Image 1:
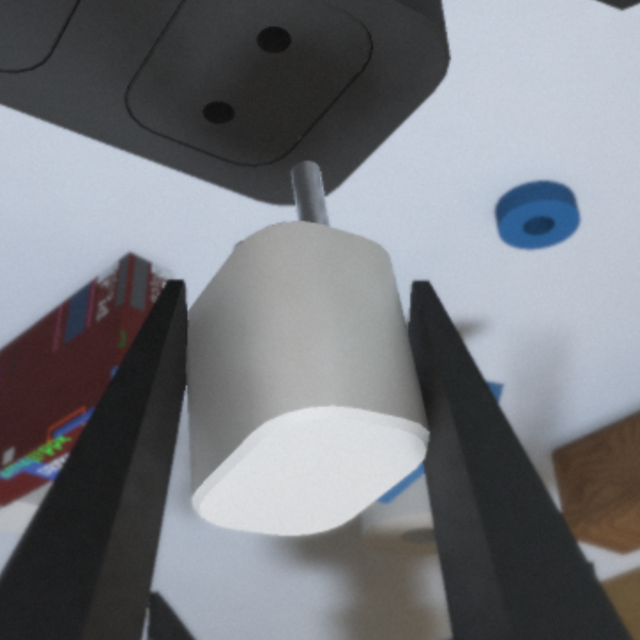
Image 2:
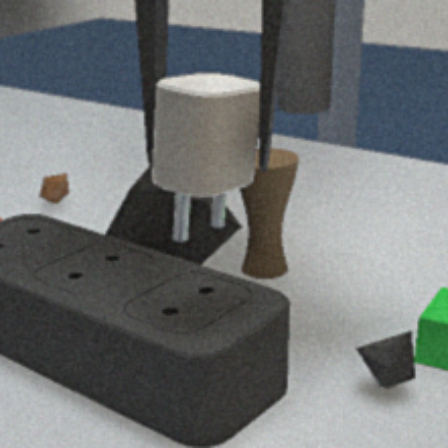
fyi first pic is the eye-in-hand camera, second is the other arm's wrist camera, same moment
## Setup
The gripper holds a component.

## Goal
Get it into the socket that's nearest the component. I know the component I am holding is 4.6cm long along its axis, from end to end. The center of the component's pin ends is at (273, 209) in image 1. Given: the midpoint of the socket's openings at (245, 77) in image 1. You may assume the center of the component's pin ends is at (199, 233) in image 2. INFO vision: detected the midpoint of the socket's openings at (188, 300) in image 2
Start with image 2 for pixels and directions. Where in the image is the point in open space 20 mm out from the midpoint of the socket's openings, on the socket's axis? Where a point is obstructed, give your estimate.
(186, 245)
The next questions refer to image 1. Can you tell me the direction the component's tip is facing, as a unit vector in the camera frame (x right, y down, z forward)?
[-0.10, -0.77, 0.63]
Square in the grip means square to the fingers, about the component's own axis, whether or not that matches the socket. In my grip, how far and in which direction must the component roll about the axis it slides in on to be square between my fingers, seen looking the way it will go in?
30° counterclockwise
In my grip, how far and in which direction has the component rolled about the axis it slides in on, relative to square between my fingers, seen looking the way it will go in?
30° clockwise
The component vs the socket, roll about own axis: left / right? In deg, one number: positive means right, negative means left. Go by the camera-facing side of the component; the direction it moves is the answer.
-1
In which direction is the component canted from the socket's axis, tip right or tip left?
Left
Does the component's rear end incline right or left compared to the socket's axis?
Right
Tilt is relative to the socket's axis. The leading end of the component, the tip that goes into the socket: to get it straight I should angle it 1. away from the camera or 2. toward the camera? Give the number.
2
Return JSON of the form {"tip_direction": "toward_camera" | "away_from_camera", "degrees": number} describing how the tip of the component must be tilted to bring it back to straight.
{"tip_direction": "toward_camera", "degrees": 4}
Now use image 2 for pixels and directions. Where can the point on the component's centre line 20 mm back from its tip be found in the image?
(204, 170)
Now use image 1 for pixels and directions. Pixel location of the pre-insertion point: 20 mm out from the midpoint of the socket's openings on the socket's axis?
(242, 167)
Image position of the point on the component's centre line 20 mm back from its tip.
(287, 313)
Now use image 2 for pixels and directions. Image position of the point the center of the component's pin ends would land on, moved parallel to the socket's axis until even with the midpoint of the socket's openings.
(201, 305)
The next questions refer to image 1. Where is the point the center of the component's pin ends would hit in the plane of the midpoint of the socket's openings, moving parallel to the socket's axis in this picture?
(274, 91)
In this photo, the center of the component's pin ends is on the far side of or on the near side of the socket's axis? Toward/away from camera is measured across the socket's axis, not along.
Far side
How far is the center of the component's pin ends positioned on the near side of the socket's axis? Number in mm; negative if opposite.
-3
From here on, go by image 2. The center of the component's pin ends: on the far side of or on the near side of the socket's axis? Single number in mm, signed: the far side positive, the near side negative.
-4
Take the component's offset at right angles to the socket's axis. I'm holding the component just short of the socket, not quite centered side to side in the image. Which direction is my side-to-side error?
Rightward.
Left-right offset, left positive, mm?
-4 mm
